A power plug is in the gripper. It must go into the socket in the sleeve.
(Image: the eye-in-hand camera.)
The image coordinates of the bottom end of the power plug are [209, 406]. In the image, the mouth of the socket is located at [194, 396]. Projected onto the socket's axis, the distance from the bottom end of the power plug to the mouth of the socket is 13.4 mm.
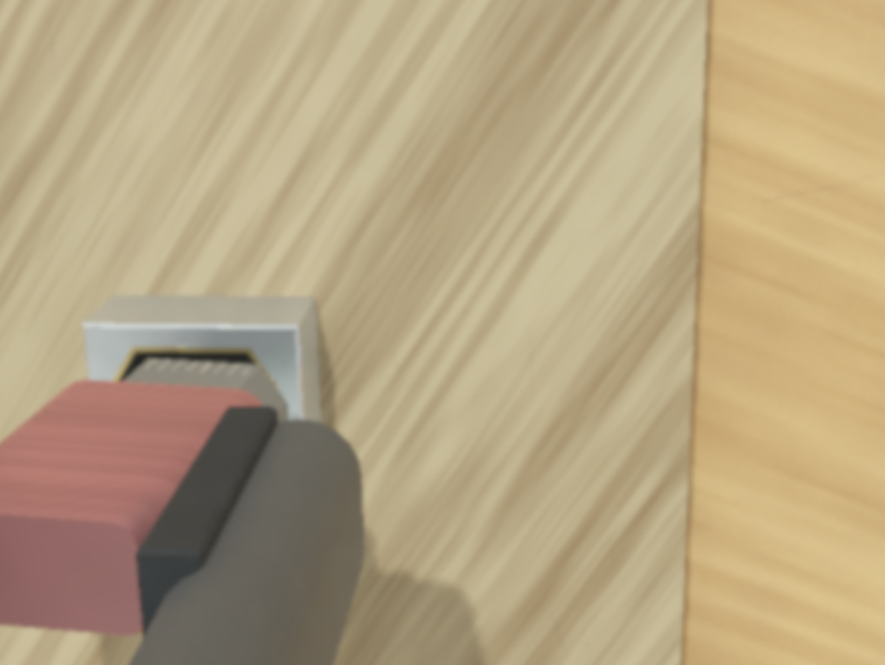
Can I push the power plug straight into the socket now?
Not yet. Tilt the power plug's back end 8.7 degrees right and 3.7 degrees up in the image, pivoting on its tip. Move the power plug 5 mm left and 3 mm down in the image. Then slide it straight in.
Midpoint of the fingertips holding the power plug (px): [110, 510]
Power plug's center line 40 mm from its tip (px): [80, 543]
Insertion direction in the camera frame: [0.00, -0.36, 0.93]
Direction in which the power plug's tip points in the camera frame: [0.15, -0.42, 0.90]
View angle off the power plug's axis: 30.4 degrees
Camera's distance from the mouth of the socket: 23.1 cm
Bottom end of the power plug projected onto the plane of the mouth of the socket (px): [229, 375]
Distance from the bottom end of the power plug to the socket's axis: 6 mm
